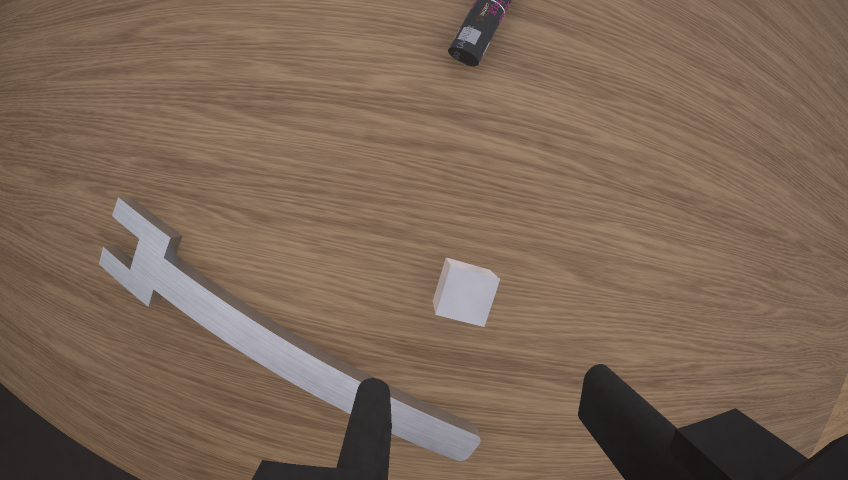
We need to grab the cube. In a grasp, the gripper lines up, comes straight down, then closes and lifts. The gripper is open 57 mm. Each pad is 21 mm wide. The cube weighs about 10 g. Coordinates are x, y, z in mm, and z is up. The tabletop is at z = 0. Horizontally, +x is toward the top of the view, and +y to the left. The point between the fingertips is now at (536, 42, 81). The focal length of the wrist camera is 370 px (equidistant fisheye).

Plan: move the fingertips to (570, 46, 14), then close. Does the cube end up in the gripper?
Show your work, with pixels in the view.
Open fingertips: (390, 254) and (517, 252)
Their height above the table: 14 mm
Way in: clear.
The fingers overlap it by 9 mm from their tips.
They meet a corner or a slope.
That's too steep for friction to hold.
Answer: No.
